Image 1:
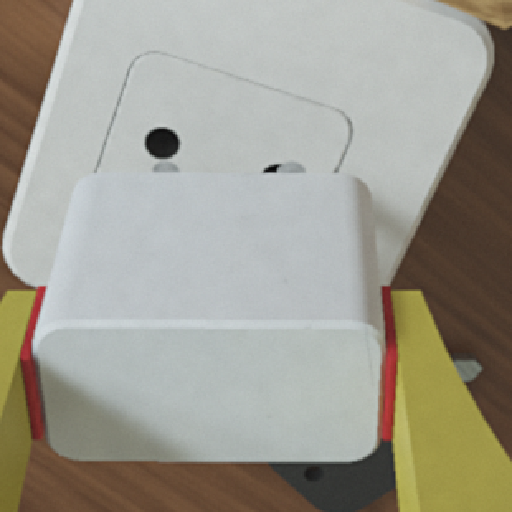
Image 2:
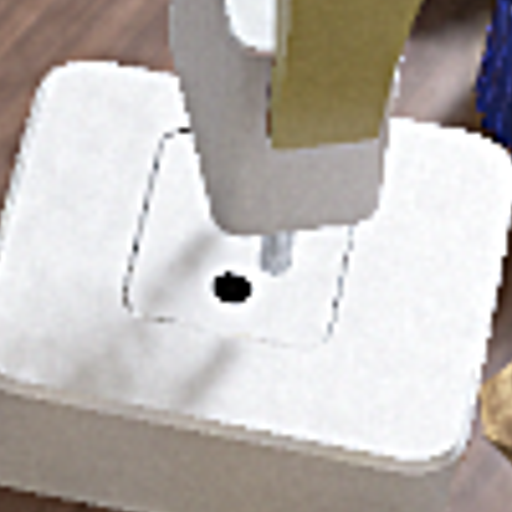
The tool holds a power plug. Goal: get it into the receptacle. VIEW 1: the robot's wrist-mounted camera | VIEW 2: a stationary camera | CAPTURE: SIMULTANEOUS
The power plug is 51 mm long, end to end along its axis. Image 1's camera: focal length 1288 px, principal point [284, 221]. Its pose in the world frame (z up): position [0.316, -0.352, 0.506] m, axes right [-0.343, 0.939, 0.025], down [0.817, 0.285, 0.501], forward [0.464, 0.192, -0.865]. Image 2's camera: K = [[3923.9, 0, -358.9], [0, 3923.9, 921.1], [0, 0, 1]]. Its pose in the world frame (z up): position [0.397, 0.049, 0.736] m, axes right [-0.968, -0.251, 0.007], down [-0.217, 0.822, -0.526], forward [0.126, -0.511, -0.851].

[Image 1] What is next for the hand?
Tilt the power plug's back end 4 degrees towards the camera, pivoting on its tip. Turn it 20 degrees clockwise, as seen from its back end. Move the power plug 1.3 mm left and 1.4 mm away from the camera. Then slide it straight in.
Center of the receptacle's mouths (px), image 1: [220, 161]
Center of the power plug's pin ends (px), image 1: [229, 171]
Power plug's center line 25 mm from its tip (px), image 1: [221, 268]
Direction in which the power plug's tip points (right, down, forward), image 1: [0.01, -0.55, 0.83]
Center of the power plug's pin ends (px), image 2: [261, 214]
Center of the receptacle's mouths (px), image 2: [244, 237]
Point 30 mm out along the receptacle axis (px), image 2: [275, 82]
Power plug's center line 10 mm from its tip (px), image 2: [267, 162]
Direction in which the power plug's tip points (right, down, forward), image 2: [0.06, 0.55, 0.84]
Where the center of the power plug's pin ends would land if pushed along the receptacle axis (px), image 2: [255, 244]
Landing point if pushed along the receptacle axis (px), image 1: [229, 153]
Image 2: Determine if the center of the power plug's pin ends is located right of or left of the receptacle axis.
Right
